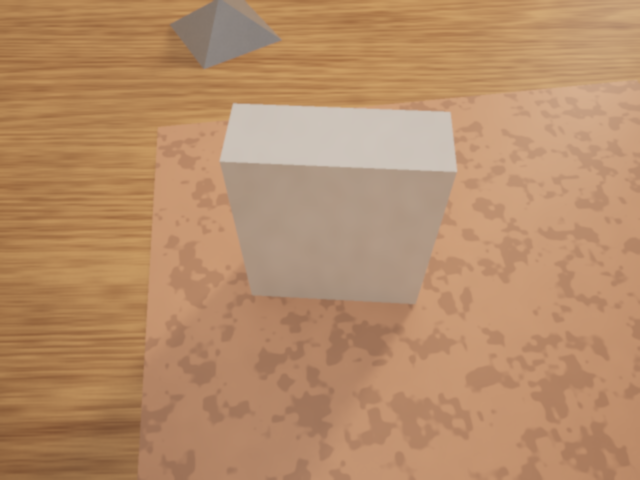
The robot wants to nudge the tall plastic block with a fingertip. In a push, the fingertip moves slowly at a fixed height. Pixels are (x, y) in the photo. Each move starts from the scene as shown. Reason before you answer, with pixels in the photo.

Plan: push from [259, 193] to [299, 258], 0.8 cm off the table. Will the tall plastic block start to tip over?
Center of mass: [336, 217]
The push is 0.8 cm up, and the edge of the base is 1.4 cm past the center of mass.
Tipping takes table friction over about 1.8, and most tables have less.
Answer: No.

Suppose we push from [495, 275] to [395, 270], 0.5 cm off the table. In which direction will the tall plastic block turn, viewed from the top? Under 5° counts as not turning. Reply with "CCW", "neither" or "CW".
Center of mass: [336, 217]
The line of the push goes through the center of mass.
That leaves almost no lever to turn it.
Answer: neither
